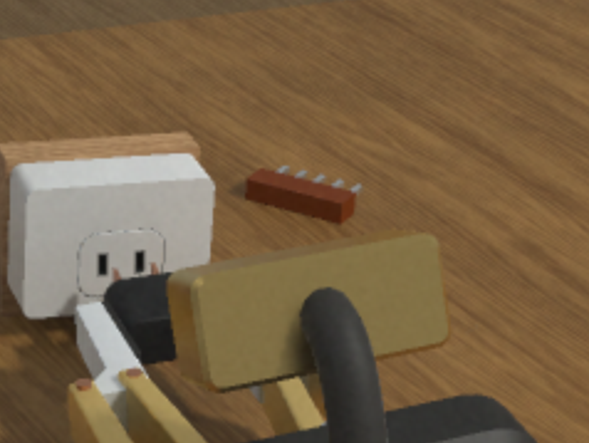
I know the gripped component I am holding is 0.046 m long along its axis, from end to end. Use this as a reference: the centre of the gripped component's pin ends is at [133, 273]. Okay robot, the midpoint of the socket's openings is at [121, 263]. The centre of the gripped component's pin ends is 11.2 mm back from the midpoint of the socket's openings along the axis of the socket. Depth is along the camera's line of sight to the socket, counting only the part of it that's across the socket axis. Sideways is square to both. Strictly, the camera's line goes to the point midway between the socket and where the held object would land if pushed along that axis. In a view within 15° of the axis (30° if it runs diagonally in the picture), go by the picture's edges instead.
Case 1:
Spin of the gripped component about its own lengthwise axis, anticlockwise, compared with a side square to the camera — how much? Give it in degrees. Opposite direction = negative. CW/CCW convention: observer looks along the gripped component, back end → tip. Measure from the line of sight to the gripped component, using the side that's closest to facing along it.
-20.5

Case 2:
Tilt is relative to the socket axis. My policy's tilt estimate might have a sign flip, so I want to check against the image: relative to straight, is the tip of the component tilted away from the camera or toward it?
The tip is tilted away from the camera.

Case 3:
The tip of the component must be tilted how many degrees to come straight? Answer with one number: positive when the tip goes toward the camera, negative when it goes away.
+2.0°
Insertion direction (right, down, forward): [-0.38, -0.42, 0.82]
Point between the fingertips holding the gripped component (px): [151, 312]
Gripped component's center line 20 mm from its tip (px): [147, 301]
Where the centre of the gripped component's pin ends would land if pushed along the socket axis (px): [123, 259]
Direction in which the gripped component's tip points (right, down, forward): [-0.31, -0.43, 0.85]
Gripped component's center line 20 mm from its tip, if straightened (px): [151, 300]
